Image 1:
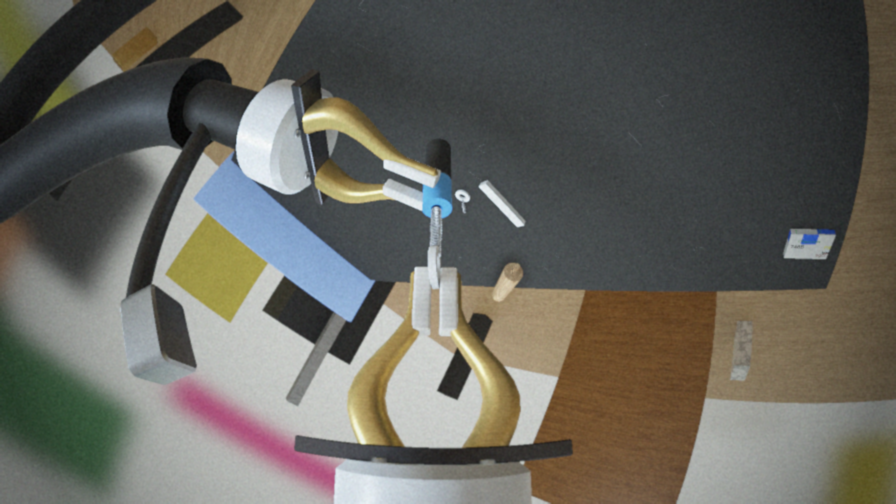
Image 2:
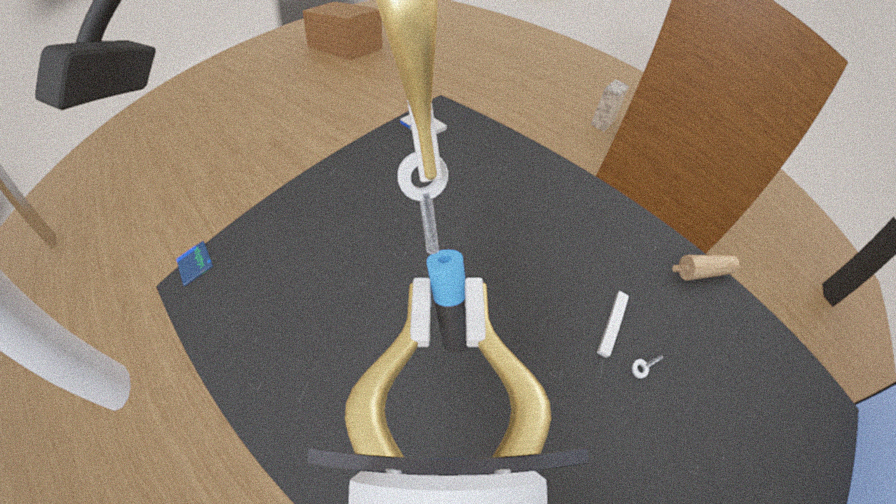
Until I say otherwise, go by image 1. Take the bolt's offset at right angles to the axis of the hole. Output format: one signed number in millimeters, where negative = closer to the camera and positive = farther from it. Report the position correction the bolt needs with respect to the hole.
4.2
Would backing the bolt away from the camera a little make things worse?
No
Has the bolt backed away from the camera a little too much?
No
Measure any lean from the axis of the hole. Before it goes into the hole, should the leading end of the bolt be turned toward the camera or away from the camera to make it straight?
away
